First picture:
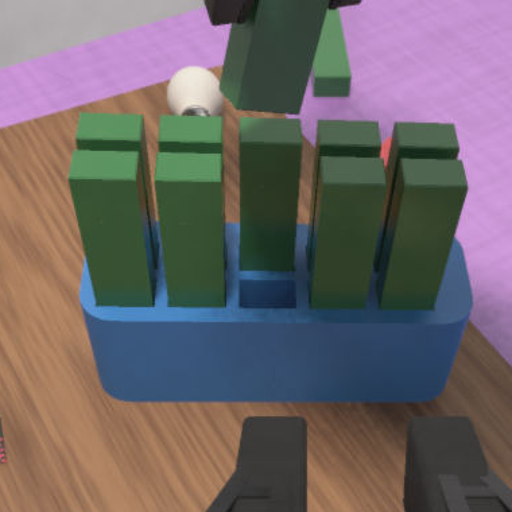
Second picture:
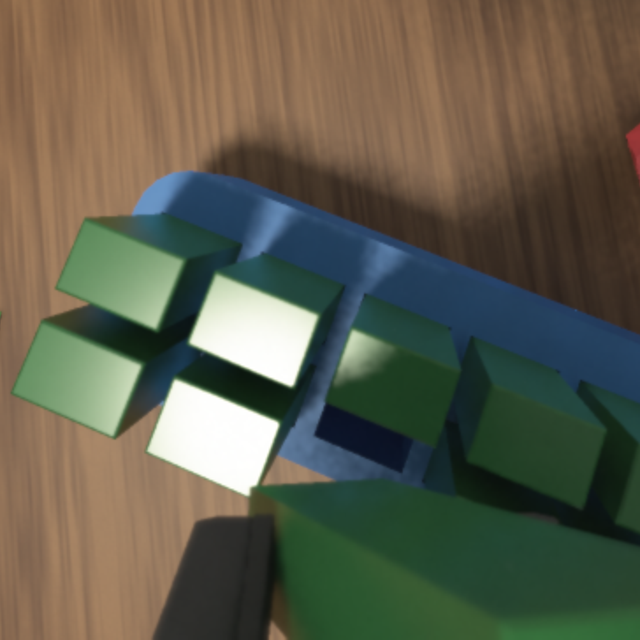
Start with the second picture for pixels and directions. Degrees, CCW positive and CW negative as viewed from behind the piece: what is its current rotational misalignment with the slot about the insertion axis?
22°

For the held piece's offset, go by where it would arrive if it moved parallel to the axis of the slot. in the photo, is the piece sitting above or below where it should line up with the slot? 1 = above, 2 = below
1

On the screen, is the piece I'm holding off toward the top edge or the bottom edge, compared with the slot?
top

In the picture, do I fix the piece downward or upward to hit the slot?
Fix it downward in the picture.

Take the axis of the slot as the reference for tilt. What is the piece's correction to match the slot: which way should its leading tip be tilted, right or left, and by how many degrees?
Right, 17 degrees

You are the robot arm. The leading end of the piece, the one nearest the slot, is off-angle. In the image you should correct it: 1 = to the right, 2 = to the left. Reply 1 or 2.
1

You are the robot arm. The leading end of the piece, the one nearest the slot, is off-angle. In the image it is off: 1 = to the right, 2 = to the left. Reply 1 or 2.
2

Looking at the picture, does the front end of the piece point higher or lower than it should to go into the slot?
lower

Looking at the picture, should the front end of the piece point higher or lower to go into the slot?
higher

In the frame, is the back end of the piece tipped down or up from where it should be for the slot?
up

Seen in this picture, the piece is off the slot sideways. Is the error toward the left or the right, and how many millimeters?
Toward the left, 4 mm

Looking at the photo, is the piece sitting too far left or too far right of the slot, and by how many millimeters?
Too far left, 4 mm
